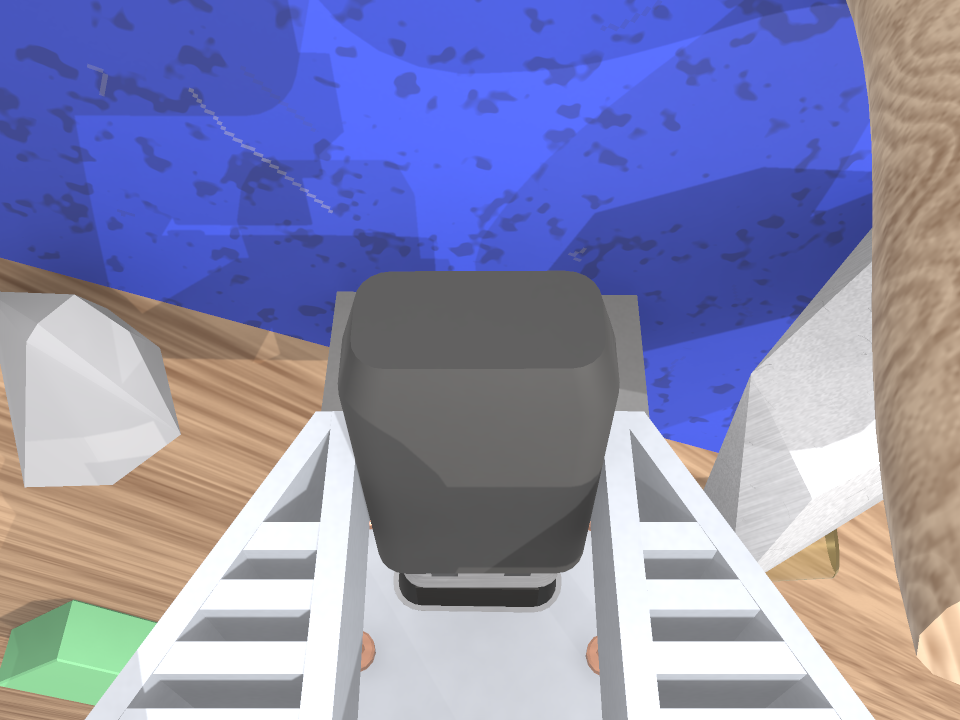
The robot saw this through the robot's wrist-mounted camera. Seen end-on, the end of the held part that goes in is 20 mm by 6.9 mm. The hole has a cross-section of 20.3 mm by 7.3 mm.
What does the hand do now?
Move the held part 1.0 mm toward the viewer. Then push it straight in.
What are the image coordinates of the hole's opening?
(477, 578)
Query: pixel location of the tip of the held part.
(481, 561)
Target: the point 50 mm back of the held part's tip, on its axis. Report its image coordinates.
(478, 330)
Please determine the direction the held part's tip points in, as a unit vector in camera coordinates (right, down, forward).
[0.01, 0.56, 0.83]
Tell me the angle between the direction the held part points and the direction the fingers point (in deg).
91.8°
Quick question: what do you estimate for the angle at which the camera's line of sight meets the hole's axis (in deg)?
20.7°
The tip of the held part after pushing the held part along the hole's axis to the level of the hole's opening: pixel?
(481, 571)
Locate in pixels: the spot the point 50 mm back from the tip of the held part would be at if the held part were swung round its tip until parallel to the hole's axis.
(481, 331)
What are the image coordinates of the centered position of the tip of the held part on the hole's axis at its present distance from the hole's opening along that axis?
(477, 569)
